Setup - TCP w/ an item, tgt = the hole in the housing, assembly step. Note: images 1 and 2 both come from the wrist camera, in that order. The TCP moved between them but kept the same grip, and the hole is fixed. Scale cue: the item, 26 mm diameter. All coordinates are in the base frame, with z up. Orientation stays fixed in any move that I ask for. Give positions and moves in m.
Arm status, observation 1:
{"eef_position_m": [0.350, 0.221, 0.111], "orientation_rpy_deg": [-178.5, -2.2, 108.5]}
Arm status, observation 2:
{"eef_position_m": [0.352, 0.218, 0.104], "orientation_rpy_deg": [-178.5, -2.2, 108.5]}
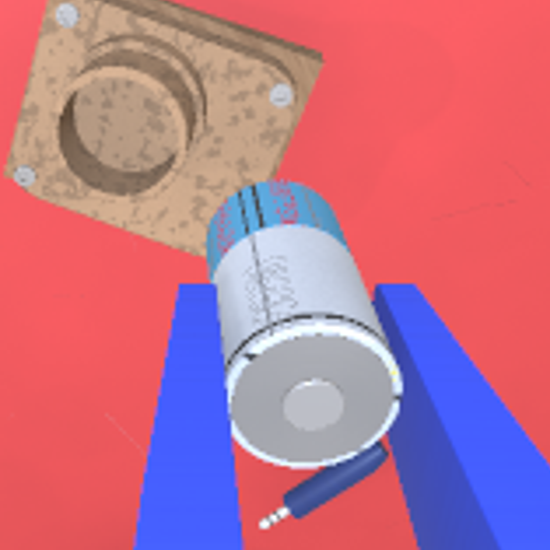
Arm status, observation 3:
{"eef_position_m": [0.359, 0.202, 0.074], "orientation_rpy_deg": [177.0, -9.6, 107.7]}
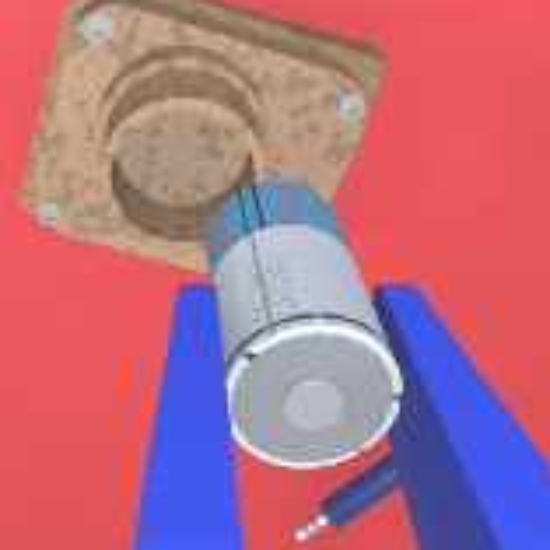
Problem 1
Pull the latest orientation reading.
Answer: [177.0, -9.6, 107.7]
